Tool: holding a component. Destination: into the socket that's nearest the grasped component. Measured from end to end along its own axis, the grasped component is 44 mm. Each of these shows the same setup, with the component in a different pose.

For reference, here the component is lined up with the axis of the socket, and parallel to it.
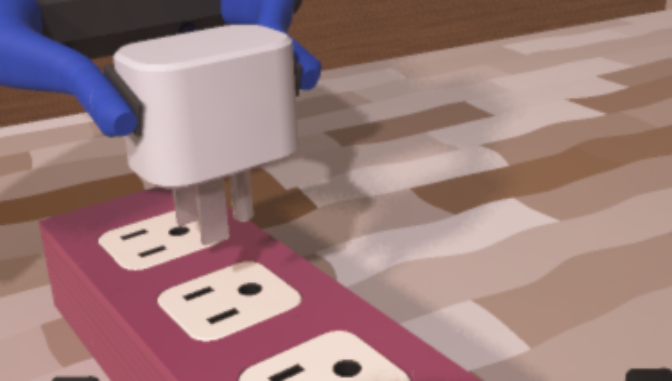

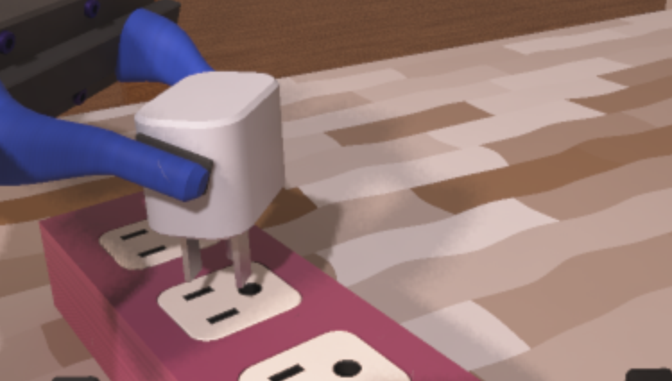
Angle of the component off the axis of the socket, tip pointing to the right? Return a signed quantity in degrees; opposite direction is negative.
0

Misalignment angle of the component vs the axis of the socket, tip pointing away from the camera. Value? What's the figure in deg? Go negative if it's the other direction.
0

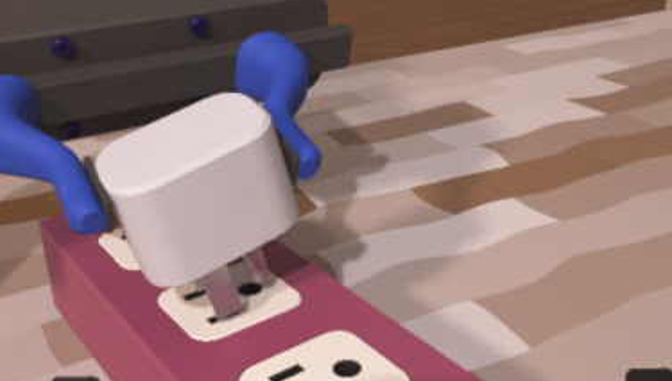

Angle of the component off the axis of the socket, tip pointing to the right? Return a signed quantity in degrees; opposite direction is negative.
12

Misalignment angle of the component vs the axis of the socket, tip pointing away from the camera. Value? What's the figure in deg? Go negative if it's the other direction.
10

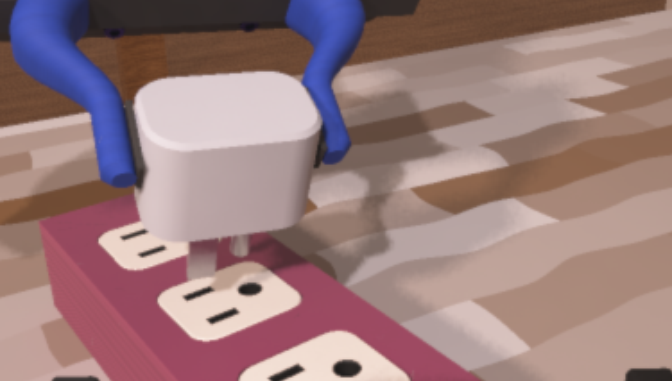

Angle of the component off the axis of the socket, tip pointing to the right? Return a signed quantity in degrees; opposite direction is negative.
-8

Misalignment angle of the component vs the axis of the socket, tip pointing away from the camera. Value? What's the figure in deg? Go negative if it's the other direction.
18

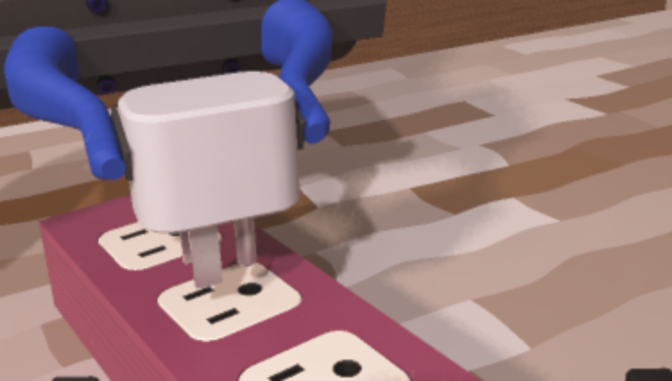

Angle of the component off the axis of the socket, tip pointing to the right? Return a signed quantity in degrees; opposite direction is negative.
0

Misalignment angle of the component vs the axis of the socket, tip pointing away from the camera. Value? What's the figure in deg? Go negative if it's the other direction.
0
